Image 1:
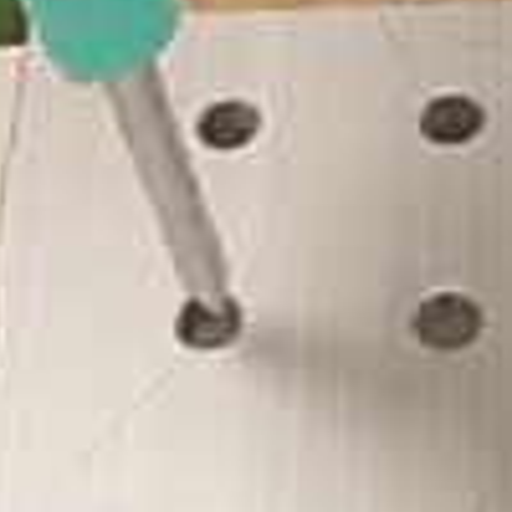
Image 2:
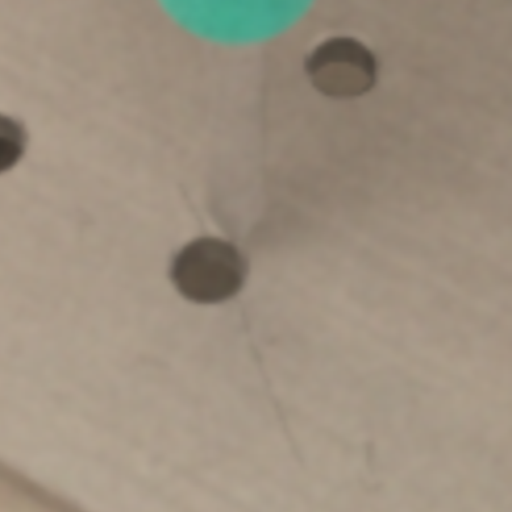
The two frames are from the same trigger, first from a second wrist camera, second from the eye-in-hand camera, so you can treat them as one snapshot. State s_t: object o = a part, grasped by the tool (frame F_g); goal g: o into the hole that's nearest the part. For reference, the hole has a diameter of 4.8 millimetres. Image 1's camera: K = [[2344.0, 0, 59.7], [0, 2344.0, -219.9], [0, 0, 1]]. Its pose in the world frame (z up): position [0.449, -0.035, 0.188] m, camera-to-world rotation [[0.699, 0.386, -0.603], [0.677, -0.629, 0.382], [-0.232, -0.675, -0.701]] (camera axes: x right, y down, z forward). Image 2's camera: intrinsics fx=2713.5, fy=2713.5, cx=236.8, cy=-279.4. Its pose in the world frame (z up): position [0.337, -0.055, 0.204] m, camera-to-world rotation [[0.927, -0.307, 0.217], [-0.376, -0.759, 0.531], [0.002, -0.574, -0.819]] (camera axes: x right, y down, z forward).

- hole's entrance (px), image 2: (208, 266)
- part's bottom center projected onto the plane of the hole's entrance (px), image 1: (226, 332)
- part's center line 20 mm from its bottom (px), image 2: (235, 106)
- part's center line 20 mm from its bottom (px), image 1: (164, 166)
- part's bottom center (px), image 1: (219, 313)
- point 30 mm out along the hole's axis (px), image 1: (124, 91)
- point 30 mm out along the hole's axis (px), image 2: (205, 58)
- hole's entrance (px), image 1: (208, 319)
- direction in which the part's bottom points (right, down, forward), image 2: [0.00, 0.57, 0.82]
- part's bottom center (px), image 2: (235, 239)
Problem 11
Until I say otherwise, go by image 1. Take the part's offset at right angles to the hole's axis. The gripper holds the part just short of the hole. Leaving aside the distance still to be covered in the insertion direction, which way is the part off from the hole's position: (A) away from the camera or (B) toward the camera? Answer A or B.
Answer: B
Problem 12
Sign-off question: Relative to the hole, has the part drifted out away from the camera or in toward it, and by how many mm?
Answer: In toward the camera, 1.7 mm
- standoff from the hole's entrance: 2.8 mm
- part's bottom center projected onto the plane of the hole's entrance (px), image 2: (235, 256)
